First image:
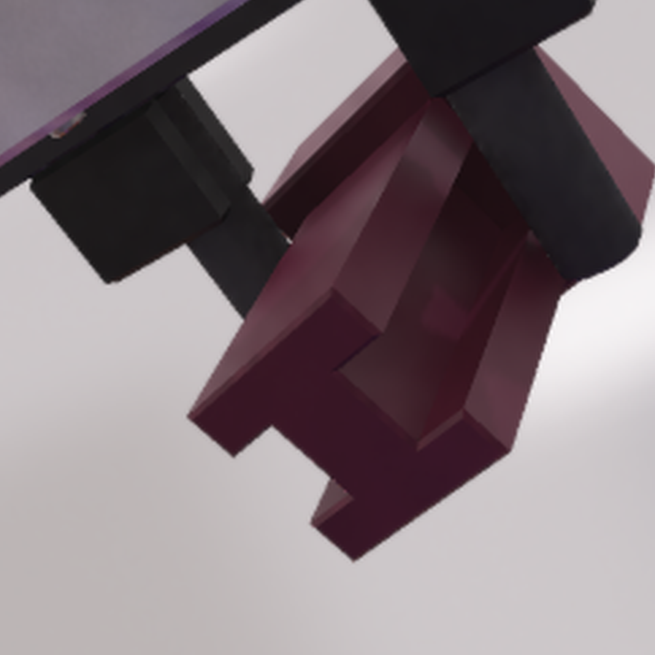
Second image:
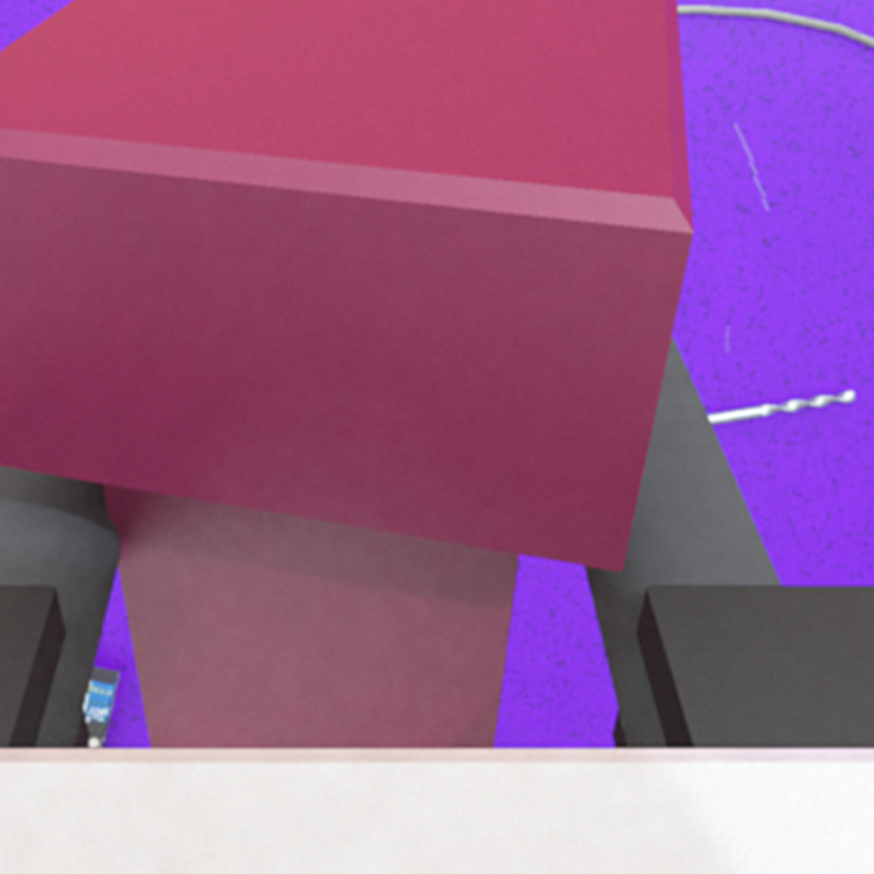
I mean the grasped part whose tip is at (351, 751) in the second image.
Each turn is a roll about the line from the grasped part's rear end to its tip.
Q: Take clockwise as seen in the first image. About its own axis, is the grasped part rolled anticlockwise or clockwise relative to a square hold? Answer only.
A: anticlockwise
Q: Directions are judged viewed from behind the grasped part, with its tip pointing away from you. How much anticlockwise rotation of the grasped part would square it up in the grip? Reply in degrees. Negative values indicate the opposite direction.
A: 13.2
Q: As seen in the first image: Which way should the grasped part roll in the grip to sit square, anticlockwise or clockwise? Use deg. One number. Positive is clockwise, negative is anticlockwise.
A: 13.2
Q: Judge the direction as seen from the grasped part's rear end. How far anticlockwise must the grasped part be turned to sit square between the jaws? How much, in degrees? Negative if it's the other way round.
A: 13.2
